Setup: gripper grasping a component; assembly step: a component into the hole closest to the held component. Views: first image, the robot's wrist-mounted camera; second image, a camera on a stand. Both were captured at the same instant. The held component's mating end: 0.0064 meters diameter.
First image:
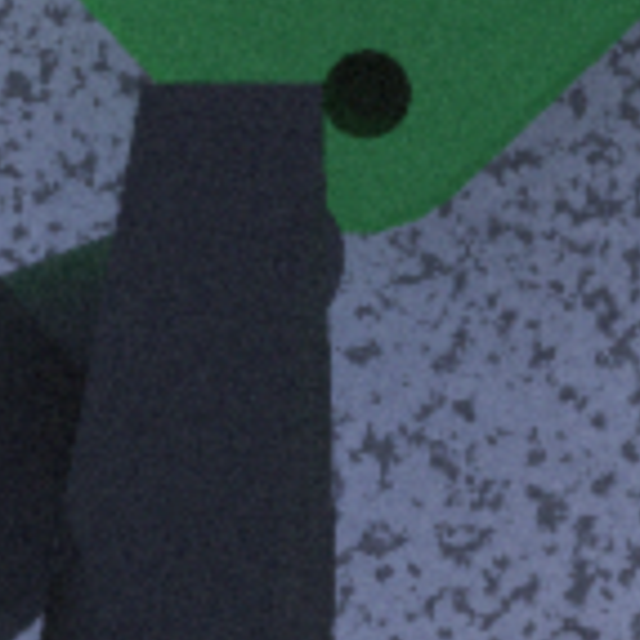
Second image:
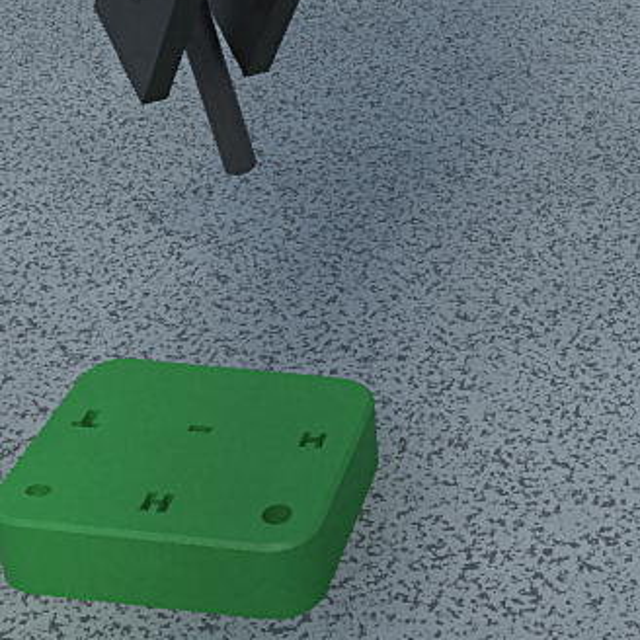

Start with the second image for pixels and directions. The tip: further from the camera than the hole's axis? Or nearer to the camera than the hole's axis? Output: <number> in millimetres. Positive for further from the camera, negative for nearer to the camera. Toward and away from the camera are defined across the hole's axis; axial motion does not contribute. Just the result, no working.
0
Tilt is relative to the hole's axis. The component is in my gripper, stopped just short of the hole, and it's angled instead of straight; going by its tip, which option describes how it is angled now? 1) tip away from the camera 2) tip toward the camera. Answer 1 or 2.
1
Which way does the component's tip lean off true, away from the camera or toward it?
Away
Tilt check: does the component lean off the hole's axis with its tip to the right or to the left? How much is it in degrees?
10 degrees right
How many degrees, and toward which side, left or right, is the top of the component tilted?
10 degrees, left
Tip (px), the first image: (270, 257)
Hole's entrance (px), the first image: (366, 94)
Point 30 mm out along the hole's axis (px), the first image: (345, 131)
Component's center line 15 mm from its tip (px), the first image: (154, 314)
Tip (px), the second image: (241, 167)
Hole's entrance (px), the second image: (277, 514)
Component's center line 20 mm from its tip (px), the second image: (213, 79)
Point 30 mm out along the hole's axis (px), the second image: (265, 404)
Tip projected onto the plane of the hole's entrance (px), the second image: (276, 514)
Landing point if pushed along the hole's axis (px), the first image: (366, 92)
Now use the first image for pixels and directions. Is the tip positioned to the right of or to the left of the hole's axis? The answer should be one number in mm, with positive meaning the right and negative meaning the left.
0
